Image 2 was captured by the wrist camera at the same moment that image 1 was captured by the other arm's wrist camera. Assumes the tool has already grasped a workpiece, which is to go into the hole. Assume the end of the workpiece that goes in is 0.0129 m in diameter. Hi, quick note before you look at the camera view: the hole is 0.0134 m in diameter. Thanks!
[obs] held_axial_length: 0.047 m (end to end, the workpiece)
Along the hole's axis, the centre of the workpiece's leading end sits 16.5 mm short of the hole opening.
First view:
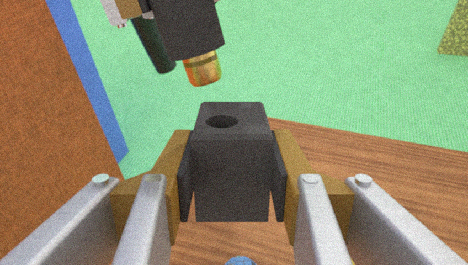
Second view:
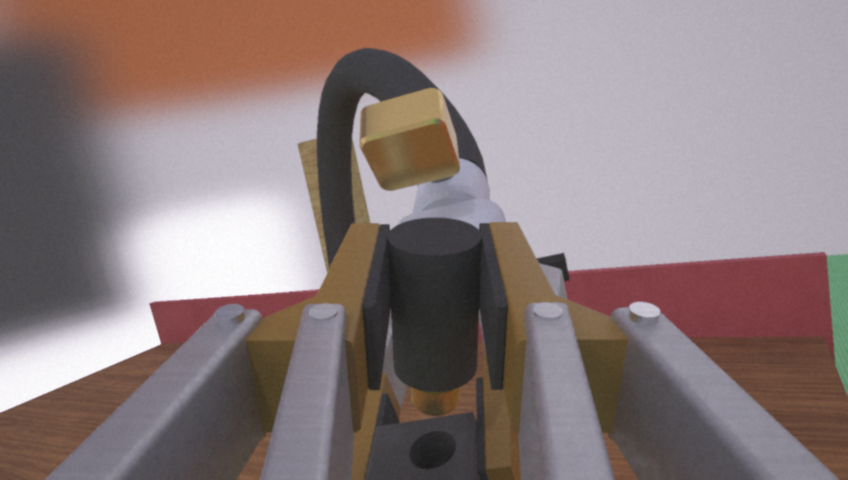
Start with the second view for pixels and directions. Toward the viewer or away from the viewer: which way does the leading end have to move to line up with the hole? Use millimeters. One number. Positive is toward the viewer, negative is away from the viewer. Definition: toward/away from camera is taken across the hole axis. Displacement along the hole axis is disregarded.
-1.6
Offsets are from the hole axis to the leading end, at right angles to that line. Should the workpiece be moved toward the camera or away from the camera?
away from the camera
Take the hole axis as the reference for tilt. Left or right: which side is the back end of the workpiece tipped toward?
Right
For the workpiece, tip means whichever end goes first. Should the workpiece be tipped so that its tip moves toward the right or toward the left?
Its tip should move toward the right.
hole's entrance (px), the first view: (222, 121)
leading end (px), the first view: (206, 81)
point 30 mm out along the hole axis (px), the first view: (220, 44)
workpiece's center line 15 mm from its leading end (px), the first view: (194, 41)
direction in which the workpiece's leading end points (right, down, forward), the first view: [0.26, 0.86, 0.45]
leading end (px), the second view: (435, 400)
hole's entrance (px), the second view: (432, 449)
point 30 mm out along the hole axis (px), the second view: (400, 364)
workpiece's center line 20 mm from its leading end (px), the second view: (435, 336)
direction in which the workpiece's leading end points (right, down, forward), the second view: [0.02, 0.90, 0.43]
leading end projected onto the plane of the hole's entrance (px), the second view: (451, 446)
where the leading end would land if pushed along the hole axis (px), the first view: (208, 121)
